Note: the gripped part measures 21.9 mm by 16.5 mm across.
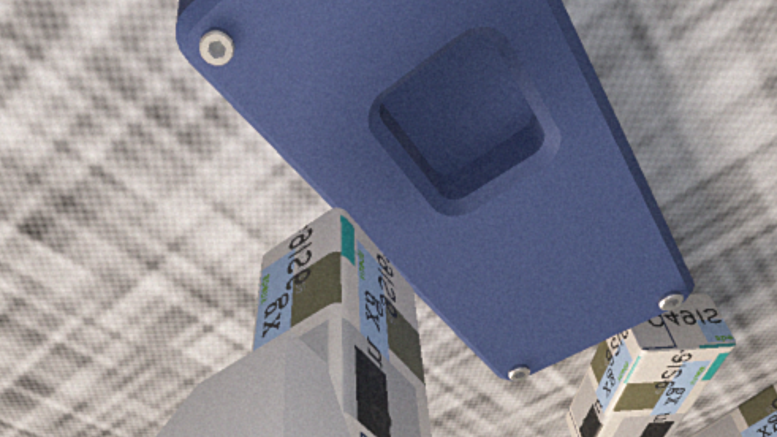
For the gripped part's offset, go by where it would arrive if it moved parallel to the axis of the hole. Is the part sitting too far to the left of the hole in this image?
Yes
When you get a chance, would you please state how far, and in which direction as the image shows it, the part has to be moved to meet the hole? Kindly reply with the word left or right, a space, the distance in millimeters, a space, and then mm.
right 24.8 mm
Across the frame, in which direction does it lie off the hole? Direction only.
left
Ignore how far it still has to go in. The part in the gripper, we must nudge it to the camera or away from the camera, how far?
To the camera, 10.0 mm.
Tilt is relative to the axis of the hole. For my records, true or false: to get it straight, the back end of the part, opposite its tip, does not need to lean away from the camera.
False
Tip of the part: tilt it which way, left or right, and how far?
3° to the left
